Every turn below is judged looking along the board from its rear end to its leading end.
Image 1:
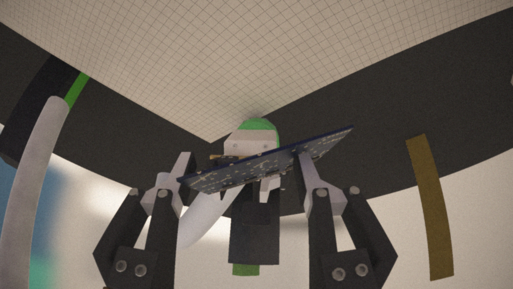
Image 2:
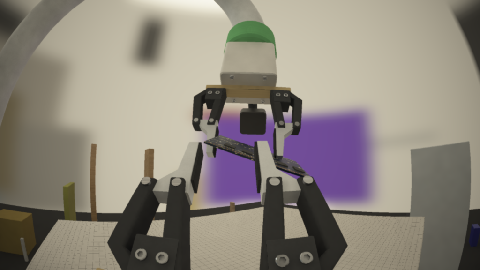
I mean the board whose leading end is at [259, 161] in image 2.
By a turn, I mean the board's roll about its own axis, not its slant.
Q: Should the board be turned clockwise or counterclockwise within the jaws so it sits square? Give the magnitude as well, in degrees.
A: 17° clockwise
